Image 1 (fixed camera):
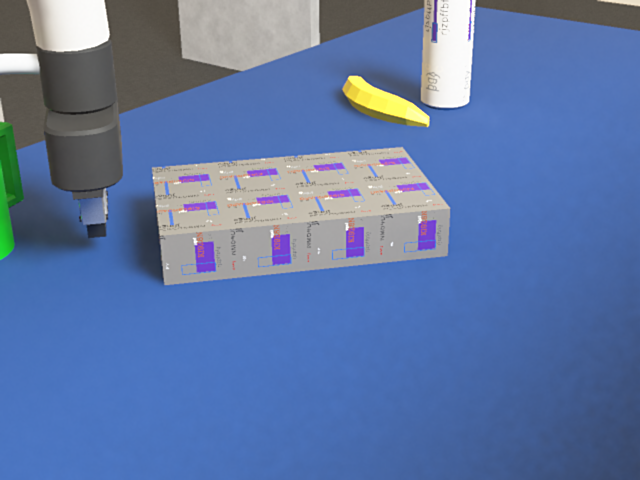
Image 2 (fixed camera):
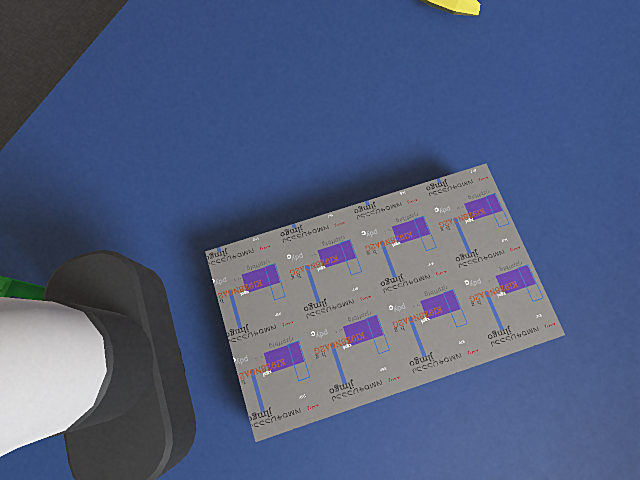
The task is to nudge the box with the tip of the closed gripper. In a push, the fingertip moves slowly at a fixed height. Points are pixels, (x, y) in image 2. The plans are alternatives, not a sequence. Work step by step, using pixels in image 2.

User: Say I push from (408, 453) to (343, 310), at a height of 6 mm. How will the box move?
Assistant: Center of mass: (376, 295)
Looking along the push, its line passes 26 mm left of the center of mass.
Pushing on the left turns it clockwise.
Answer: It slides, and turns clockwise by about 20° (seen from above).

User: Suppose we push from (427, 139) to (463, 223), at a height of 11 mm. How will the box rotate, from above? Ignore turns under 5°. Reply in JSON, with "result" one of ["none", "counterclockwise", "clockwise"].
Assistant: Center of mass: (376, 295)
Looking along the push, its line passes 86 mm left of the center of mass.
Pushing on the left turns it clockwise.
Answer: {"result": "clockwise"}
